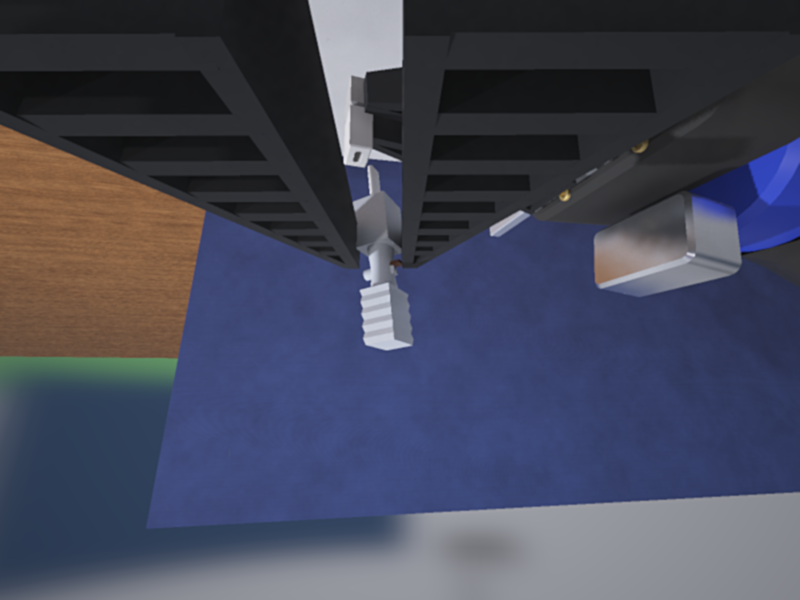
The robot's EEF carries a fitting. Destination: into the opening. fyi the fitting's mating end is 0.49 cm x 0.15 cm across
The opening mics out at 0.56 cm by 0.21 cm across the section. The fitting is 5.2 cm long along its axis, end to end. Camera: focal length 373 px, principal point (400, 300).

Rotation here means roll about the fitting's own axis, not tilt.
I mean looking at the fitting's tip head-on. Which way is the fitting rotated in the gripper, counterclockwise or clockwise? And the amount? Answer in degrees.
25.1° clockwise
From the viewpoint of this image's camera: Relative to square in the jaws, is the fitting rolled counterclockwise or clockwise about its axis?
Counterclockwise
